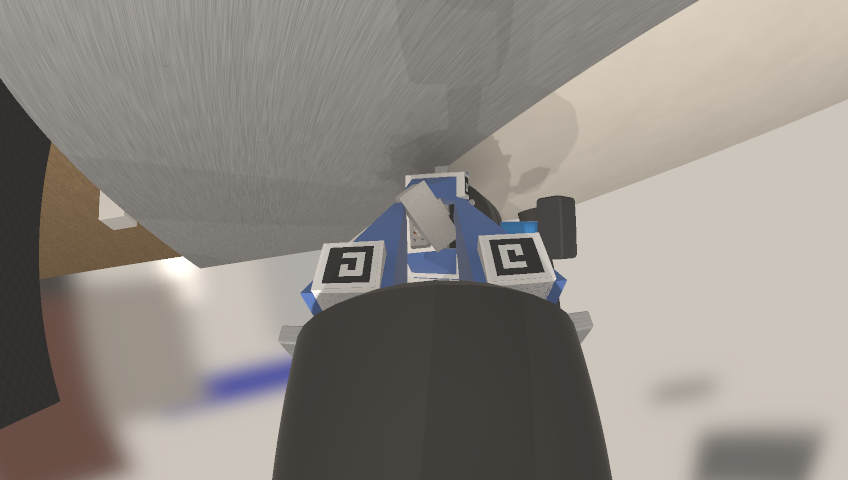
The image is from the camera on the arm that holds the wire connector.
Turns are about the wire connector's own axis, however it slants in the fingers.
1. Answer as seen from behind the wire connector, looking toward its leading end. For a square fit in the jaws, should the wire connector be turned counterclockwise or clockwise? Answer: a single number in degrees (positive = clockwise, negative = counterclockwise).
31.8

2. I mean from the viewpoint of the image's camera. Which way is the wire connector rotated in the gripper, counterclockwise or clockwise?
Counterclockwise
